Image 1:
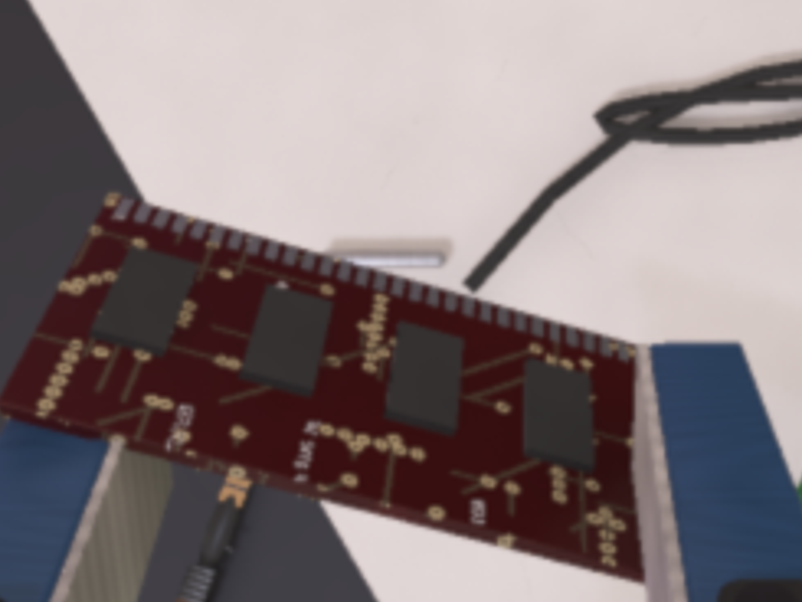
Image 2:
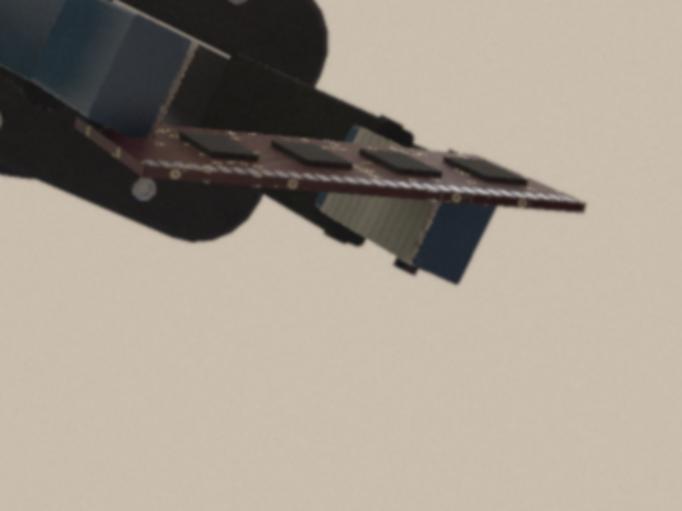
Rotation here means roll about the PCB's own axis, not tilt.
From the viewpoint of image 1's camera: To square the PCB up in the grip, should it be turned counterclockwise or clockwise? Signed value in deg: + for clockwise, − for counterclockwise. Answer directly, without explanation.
-18.8

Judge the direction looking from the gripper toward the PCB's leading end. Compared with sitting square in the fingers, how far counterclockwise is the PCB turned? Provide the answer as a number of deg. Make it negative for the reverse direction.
-18.8
